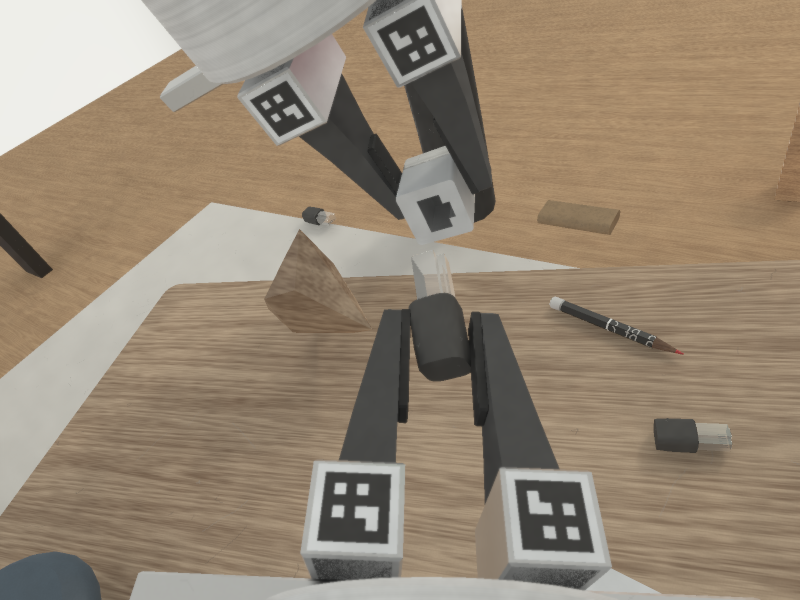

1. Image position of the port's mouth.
x=434, y=214
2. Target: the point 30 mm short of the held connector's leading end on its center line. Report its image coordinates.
x=443, y=357
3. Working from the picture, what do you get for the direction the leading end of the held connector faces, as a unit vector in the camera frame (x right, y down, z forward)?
[-0.10, -0.85, 0.51]
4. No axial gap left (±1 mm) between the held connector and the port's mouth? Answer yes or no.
no
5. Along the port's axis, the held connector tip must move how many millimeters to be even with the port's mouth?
18.5 mm
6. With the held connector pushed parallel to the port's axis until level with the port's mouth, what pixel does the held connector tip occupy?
x=433, y=225
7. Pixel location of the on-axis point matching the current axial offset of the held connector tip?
x=429, y=251
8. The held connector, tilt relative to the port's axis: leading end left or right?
left
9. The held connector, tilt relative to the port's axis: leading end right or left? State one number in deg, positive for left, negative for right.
15
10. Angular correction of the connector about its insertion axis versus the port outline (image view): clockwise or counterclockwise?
counterclockwise
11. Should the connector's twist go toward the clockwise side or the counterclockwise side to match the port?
counterclockwise
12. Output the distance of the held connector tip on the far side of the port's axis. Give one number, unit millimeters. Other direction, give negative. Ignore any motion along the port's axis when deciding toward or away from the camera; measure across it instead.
4.3
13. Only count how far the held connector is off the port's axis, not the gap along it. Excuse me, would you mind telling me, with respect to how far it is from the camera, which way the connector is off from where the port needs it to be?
Too far from the camera
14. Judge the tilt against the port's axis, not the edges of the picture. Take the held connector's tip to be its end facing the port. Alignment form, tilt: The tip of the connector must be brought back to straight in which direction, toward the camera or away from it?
The tip must be brought back 15° away from the camera.
